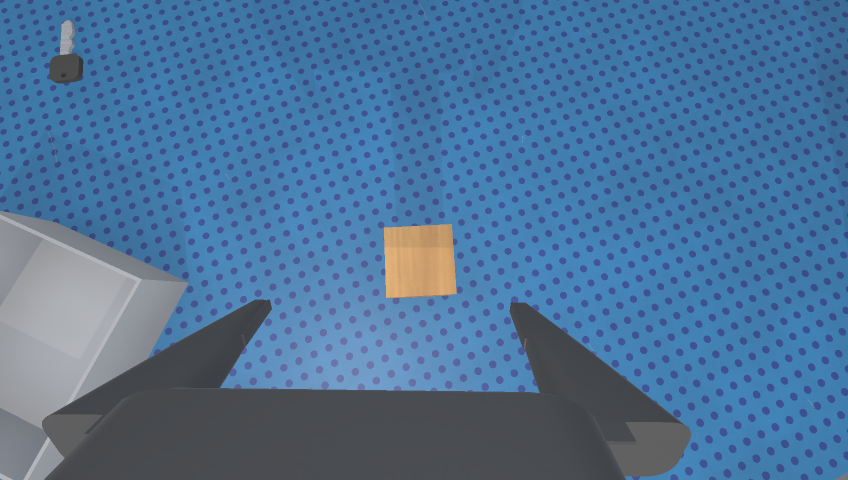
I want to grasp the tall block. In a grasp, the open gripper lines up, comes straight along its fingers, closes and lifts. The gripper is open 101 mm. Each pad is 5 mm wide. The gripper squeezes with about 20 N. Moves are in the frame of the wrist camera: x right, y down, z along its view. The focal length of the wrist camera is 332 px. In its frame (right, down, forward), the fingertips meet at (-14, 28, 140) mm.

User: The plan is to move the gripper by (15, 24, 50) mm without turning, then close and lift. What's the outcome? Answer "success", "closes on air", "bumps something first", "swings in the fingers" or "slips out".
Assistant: closes on air

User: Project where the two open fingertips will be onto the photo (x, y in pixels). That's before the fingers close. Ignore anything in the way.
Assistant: (336, 329) and (513, 331)

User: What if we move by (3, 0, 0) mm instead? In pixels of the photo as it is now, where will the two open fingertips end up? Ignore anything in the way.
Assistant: (277, 304) and (516, 306)

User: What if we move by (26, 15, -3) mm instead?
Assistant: (329, 342) and (574, 345)
